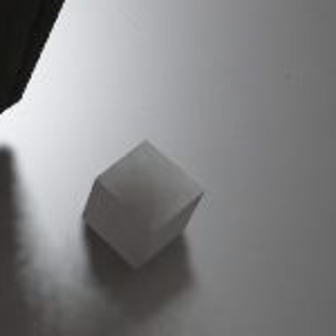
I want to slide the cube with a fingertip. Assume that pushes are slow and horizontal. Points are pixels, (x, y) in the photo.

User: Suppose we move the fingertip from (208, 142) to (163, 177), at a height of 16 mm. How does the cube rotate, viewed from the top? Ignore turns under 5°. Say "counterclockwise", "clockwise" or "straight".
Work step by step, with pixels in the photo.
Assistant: In the photo, it goes mostly left.
The center of mass is at (141, 204). Projected to the push's height, it's at (146, 192).
The push's line passes through the center of mass.
Pushing left, through the center of mass, slides it with almost no turn.
Answer: straight
